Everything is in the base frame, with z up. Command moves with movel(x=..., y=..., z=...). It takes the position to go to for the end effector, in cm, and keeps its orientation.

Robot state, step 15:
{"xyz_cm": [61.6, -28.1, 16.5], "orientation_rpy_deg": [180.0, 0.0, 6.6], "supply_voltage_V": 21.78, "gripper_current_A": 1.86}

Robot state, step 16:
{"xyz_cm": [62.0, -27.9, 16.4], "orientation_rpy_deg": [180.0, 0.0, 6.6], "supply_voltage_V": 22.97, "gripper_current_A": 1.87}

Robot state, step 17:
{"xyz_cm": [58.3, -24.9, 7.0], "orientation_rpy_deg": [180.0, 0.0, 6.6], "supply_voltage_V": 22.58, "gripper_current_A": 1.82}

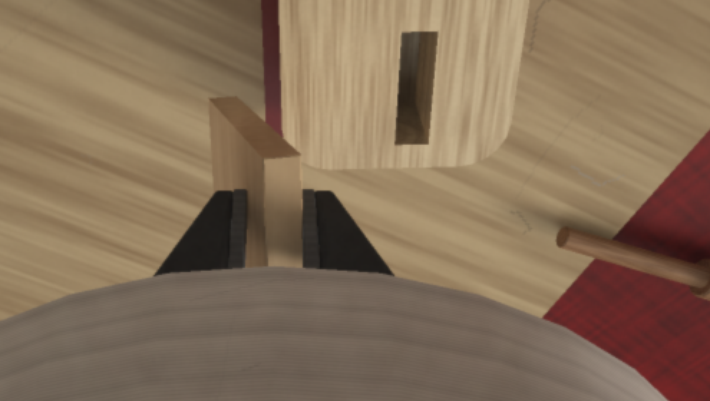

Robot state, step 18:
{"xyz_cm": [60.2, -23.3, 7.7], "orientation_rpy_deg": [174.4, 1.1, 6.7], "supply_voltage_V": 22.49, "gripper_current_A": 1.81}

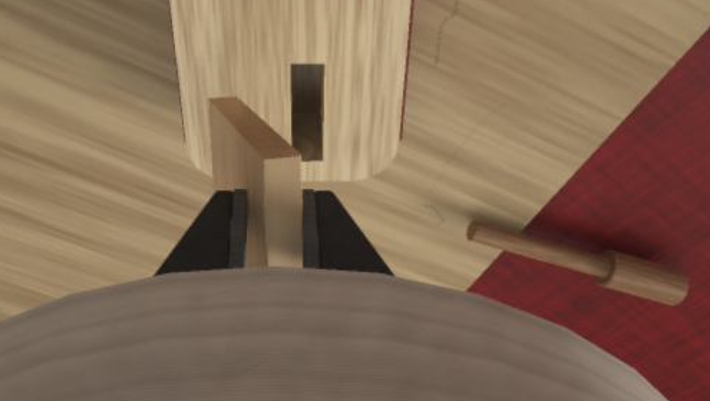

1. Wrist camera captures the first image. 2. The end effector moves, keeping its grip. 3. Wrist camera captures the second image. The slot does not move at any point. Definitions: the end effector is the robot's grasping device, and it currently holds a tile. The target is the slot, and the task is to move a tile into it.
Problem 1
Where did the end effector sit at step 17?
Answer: [58.3, -24.9, 7.0]
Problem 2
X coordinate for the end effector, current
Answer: 60.2 cm
